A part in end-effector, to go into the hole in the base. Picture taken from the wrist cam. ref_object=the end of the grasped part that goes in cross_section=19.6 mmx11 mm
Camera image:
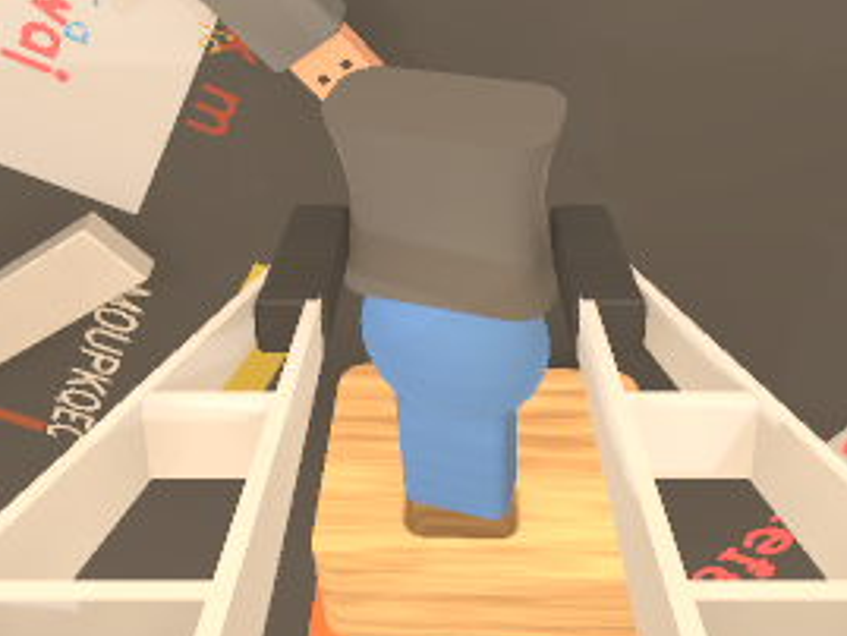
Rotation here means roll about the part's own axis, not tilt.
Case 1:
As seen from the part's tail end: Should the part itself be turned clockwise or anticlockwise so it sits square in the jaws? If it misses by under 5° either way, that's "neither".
Anticlockwise

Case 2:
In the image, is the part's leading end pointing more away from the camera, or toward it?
Away
